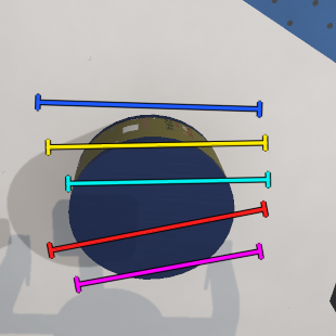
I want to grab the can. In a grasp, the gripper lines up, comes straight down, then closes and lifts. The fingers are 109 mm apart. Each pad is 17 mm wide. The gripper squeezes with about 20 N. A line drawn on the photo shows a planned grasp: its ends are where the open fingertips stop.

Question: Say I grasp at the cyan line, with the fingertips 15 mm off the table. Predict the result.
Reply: It's held firmly, and lifts cleanly.
